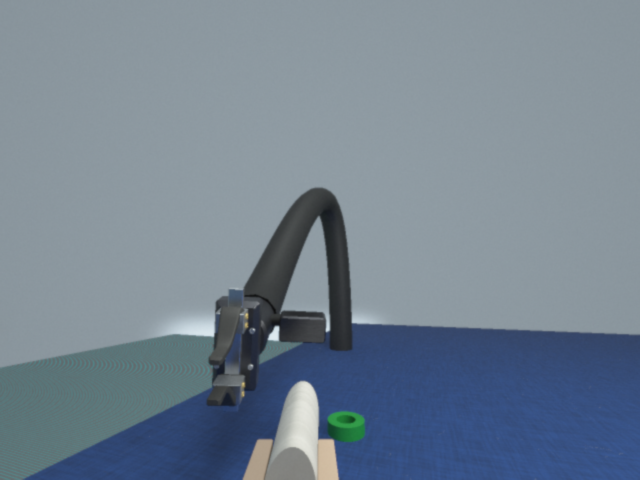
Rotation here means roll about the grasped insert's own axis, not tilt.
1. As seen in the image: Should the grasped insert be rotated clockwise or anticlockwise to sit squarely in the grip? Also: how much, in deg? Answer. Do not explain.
anticlockwise, 6°
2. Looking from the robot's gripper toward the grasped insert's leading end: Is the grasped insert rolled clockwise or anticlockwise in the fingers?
clockwise
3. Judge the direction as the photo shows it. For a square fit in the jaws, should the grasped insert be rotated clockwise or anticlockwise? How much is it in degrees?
anticlockwise, 6°
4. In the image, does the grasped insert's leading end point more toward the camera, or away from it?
away
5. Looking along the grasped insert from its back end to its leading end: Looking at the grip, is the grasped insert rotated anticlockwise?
no
